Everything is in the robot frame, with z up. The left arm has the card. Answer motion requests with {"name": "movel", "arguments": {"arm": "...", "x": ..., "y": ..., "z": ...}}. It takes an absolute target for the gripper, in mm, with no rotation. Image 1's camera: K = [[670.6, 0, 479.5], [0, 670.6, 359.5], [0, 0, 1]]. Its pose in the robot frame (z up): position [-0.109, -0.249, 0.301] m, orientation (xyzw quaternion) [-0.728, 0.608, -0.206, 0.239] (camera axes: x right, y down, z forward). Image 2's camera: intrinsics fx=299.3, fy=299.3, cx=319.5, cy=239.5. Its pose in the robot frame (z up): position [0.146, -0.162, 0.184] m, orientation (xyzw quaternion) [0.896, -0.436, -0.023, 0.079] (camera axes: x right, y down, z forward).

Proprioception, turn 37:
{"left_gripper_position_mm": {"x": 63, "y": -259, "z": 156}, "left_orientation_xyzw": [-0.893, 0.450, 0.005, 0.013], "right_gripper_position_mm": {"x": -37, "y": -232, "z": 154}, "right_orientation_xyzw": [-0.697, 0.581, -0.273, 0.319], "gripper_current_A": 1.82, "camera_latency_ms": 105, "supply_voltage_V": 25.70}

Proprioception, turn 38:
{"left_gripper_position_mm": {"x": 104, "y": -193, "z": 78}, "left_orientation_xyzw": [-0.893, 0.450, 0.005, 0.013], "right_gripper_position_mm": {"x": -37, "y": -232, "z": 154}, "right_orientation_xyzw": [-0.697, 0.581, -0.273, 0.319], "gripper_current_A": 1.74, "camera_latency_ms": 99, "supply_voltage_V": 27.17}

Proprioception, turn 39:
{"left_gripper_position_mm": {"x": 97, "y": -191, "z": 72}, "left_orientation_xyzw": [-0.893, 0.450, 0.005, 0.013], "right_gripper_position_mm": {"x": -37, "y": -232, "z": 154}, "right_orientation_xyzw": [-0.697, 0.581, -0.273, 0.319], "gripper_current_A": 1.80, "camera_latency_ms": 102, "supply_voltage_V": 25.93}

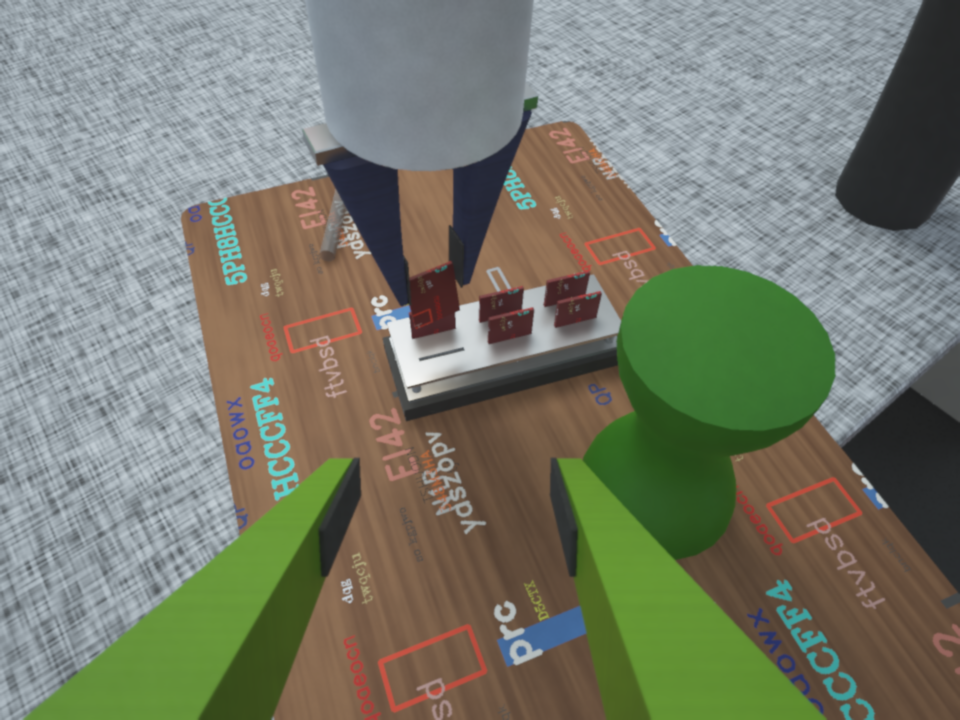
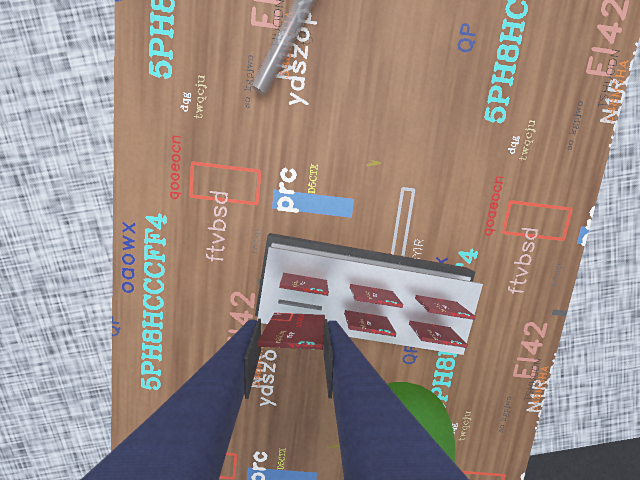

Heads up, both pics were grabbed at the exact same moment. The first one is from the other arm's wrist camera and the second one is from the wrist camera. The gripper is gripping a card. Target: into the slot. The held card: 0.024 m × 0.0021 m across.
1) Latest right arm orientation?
[-0.697, 0.581, -0.273, 0.319]
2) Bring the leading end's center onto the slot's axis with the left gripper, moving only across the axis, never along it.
{"name": "movel", "arguments": {"arm": "left", "x": 93, "y": -193, "z": 72}}
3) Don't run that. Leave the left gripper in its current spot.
{"name": "movel", "arguments": {"arm": "left", "x": 97, "y": -191, "z": 72}}
